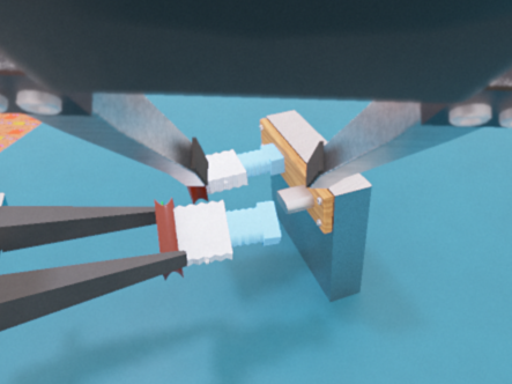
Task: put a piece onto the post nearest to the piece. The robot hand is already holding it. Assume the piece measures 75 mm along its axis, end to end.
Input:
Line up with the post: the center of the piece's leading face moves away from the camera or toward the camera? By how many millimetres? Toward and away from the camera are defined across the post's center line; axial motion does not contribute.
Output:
Hard to tell from this view: probably between 3.0 mm toward and 10.0 mm away. I'd look again from closer, or from another side.
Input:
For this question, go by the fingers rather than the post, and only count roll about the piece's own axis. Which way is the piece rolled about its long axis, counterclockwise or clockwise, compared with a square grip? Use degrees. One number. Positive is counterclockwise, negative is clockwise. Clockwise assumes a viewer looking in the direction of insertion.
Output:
-30
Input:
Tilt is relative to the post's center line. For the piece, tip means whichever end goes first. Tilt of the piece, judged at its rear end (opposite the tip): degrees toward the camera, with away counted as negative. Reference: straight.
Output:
-3°
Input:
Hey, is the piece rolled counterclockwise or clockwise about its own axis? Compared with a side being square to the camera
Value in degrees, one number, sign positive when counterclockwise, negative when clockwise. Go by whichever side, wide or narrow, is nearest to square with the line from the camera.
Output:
22
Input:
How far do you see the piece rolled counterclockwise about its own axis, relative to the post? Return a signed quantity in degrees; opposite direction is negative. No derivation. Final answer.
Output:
-30
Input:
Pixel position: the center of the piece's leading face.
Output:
(276, 222)
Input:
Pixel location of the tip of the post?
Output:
(282, 202)
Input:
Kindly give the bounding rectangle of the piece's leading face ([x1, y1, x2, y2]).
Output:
[271, 200, 281, 243]
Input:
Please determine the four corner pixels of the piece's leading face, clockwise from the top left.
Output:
(273, 200), (281, 236), (278, 243), (271, 209)
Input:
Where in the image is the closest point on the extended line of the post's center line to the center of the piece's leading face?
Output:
(269, 205)
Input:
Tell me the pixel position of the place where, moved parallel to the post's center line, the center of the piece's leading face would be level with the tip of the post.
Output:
(288, 218)
